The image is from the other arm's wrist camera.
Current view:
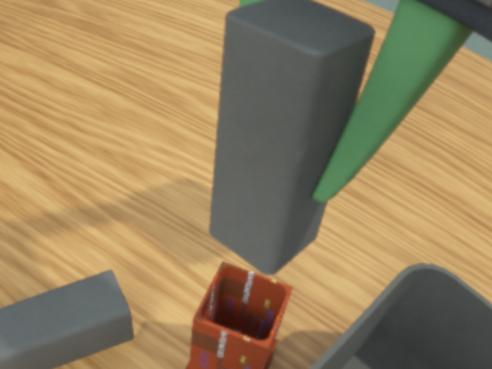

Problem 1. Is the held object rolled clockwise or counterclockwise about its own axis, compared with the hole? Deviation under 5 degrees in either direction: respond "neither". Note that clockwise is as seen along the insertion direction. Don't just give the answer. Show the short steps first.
Across its tip, its midline runs from [233, 212] to [295, 255]
Matched to the hole, that would run from [226, 220] to [301, 246]
So it's rolled about 21° clockwise
Answer: Clockwise
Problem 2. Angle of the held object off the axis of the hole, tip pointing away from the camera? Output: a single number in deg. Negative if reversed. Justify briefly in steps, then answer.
If it were straight, the held object would be seen about 42° from end-on
It's seen about 44° from end-on
Its rear end leans 44 - 42 = 2° farther from the camera, so its tip points closer to the camera
Answer: -2
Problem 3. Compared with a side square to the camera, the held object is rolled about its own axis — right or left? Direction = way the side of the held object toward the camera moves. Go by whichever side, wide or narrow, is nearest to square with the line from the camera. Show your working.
Across its tip, its midline runs from [233, 212] to [295, 255]
Square to the camera, that would run from [224, 225] to [303, 241]
So it's rolled about 32° left
Answer: Left
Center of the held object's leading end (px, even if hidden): [263, 233]
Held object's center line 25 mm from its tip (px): [275, 171]
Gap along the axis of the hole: 38.5 mm
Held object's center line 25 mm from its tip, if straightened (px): [276, 172]
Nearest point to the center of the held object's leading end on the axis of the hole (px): [259, 232]
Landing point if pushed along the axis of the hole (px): [248, 302]
